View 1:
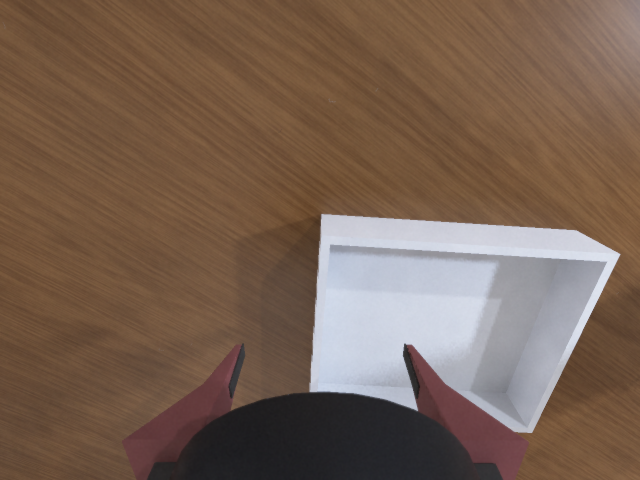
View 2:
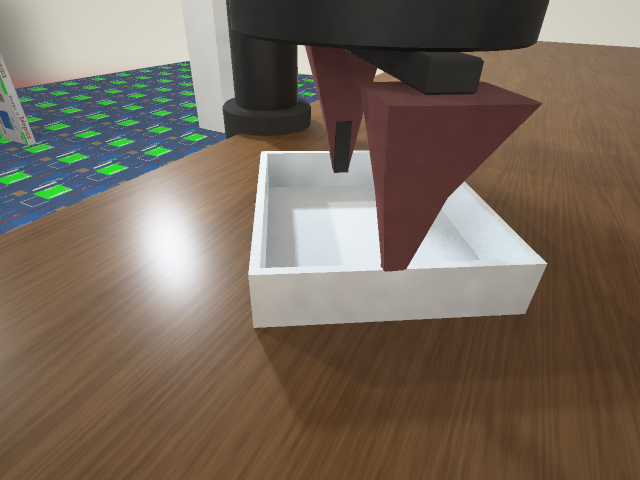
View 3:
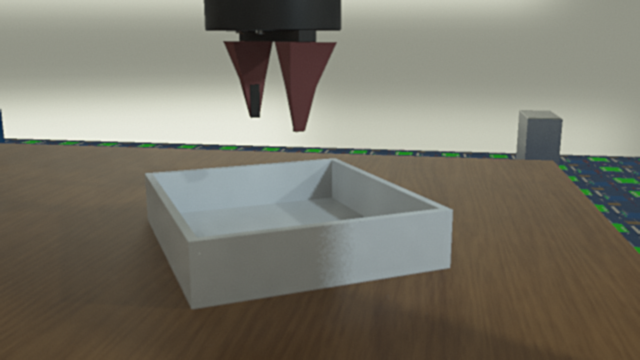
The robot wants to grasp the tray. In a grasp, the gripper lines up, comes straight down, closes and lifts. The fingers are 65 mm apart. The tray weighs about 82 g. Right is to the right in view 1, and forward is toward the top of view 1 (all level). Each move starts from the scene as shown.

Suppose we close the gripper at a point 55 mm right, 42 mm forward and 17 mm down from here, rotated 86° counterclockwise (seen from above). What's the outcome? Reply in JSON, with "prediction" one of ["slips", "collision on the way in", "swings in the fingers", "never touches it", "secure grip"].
{"prediction": "never touches it"}

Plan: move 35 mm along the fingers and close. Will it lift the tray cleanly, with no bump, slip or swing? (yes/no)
yes

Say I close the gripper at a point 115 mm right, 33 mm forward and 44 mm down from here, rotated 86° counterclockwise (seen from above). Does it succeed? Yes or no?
Yes

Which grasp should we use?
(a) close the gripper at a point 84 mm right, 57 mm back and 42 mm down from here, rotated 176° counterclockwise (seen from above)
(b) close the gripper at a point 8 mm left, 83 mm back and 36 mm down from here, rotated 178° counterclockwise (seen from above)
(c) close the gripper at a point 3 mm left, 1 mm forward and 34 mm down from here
(c)

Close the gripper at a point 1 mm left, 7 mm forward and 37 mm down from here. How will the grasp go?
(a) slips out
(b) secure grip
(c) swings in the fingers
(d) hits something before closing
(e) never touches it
b

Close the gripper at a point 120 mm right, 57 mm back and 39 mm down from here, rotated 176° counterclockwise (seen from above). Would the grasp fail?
No.
